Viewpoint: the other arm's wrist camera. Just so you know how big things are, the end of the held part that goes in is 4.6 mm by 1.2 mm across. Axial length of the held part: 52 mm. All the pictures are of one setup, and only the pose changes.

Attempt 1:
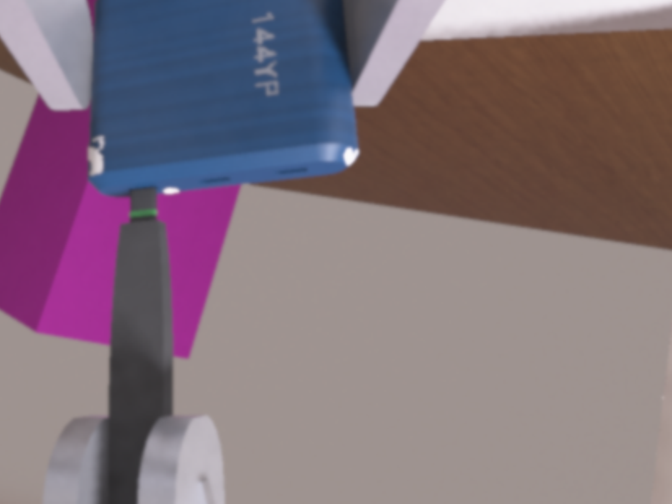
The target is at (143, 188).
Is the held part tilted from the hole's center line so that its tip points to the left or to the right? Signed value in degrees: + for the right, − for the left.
0

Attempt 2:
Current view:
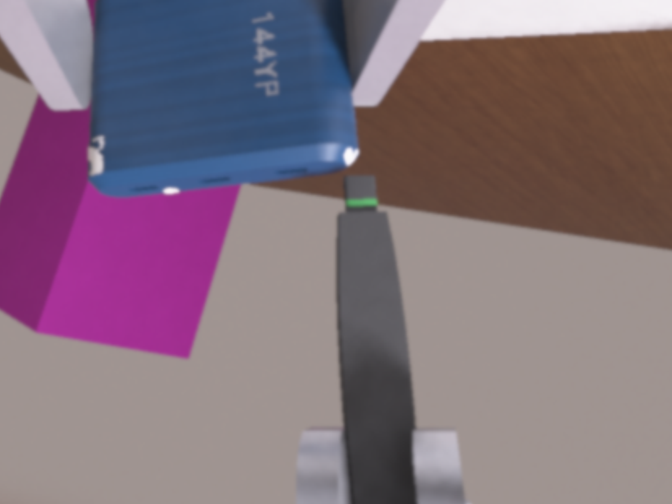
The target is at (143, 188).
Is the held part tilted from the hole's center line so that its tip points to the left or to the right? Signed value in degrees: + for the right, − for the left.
1
